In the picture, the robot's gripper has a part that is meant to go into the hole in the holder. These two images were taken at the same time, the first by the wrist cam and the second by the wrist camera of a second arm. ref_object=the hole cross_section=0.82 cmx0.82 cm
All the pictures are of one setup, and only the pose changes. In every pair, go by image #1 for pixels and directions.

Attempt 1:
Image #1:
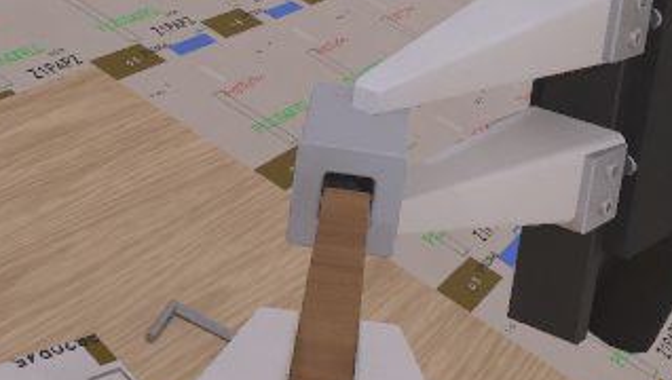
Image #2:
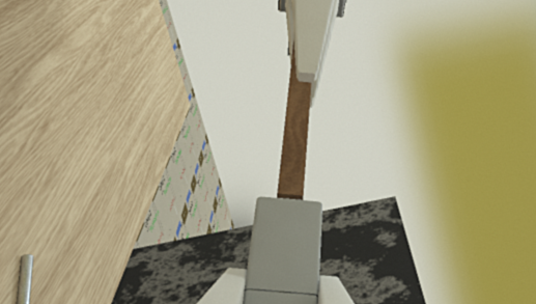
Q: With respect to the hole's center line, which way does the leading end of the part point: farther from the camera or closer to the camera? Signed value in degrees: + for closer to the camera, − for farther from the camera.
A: 0
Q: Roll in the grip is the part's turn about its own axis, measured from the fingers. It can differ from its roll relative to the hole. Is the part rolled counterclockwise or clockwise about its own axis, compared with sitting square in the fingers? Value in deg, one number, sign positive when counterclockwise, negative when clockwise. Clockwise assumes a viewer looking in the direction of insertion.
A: 0
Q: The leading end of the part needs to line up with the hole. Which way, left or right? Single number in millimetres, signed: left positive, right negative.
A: 0.0
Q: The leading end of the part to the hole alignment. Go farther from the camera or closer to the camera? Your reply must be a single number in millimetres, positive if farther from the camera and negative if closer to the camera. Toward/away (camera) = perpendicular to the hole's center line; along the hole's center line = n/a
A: 0.0
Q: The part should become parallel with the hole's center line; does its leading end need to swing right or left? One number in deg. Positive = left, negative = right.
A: 0
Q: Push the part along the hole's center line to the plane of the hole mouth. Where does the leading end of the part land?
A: (346, 200)
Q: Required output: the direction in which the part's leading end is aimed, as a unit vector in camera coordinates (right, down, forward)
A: [0.01, -0.16, 0.99]

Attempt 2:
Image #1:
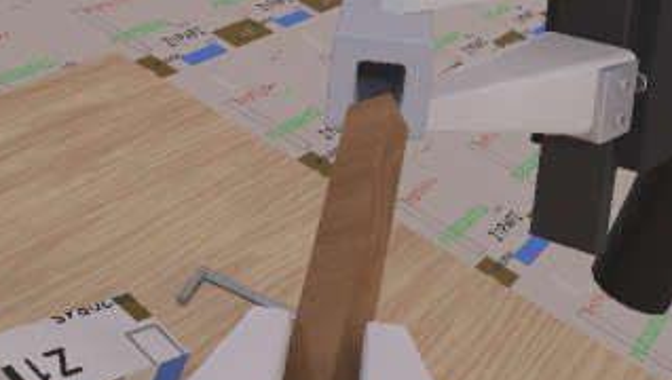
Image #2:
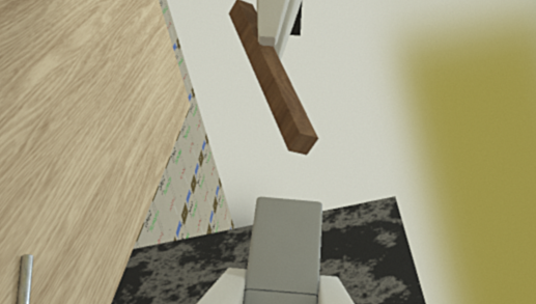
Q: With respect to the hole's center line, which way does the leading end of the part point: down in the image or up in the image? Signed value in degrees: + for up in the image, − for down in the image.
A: 21
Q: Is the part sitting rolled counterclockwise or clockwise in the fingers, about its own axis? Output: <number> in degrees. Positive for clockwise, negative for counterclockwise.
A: -31
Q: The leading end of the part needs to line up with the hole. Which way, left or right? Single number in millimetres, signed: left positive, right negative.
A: 0.5
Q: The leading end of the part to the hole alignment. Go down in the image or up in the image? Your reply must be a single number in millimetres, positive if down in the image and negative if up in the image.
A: 2.5
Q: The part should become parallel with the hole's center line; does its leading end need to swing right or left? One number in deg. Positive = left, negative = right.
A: 6
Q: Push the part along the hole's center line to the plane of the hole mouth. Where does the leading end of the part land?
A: (382, 72)
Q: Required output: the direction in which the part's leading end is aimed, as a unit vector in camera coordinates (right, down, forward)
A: [0.11, -0.49, 0.87]

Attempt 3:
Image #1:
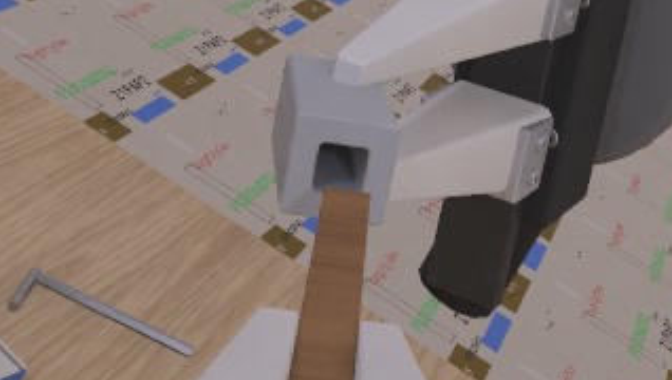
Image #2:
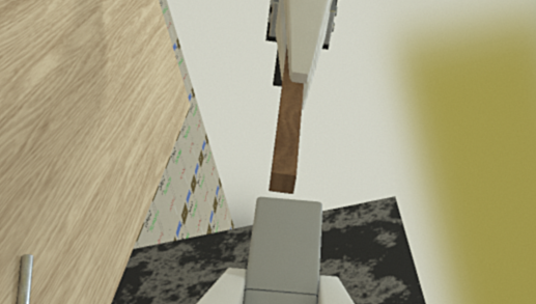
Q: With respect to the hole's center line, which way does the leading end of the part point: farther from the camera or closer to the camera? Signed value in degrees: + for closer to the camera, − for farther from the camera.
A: -3
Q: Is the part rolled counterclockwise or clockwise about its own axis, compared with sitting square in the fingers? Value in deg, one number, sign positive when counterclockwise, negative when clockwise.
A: 0
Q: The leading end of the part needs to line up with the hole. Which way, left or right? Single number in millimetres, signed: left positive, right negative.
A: -0.9
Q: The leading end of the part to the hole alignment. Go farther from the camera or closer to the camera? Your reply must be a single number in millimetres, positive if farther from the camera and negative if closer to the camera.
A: -2.3
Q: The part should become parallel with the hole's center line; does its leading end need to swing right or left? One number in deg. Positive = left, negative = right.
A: 7
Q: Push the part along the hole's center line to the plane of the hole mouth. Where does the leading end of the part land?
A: (338, 185)
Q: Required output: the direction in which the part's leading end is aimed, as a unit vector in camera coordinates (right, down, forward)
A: [0.01, -0.16, 0.99]
